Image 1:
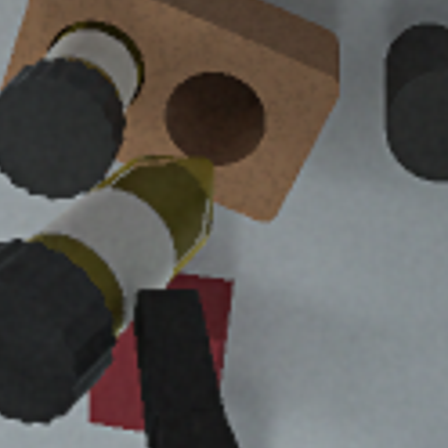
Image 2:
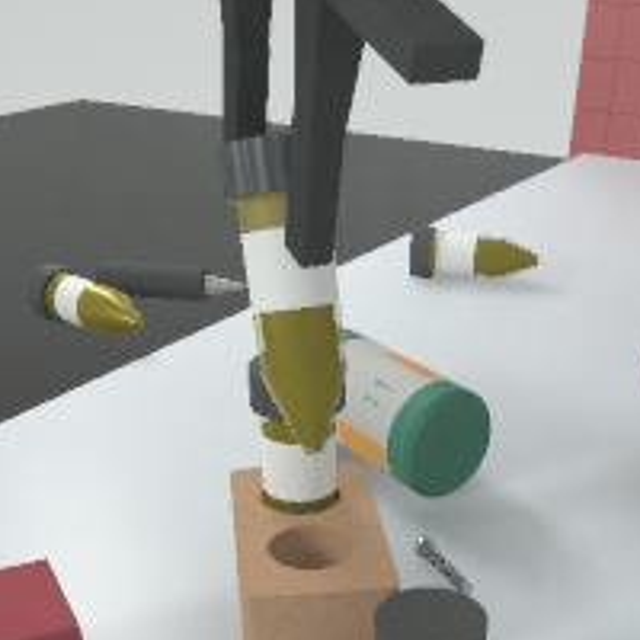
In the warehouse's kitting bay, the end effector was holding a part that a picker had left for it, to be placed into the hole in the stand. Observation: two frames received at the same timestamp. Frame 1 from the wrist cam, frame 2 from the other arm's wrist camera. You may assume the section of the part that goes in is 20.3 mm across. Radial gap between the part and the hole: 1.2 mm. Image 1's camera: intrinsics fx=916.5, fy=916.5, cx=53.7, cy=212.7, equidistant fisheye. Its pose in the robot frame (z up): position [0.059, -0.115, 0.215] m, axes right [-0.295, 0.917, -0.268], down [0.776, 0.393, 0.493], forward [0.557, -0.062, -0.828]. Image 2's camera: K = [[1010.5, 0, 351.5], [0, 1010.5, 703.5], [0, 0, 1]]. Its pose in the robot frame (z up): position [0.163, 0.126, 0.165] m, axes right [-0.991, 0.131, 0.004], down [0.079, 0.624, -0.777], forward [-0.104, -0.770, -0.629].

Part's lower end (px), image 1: (203, 169)
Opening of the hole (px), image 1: (215, 119)
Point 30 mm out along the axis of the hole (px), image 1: (197, 183)
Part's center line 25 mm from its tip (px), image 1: (142, 224)
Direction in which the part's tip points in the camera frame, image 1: [0.55, -0.42, 0.73]
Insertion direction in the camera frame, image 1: [0.27, -0.49, 0.83]
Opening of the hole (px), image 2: (310, 546)
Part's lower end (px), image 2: (314, 451)
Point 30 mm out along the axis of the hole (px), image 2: (308, 437)
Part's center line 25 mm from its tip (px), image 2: (300, 343)
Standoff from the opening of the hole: 26.5 mm
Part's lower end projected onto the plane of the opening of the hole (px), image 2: (316, 546)
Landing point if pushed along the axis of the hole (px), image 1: (218, 114)
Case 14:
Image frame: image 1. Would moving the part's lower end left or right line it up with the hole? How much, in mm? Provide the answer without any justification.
0.5 mm left
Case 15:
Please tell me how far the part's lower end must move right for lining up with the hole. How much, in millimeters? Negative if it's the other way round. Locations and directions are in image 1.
-0.5
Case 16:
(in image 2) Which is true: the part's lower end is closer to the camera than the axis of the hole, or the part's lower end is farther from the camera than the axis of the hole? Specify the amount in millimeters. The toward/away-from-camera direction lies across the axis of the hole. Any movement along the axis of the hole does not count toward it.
0.1 mm closer
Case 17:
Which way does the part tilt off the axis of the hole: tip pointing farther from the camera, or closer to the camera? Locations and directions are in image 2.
Closer
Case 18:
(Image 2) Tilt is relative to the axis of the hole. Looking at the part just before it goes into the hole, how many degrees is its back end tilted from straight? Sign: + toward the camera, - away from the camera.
-16°
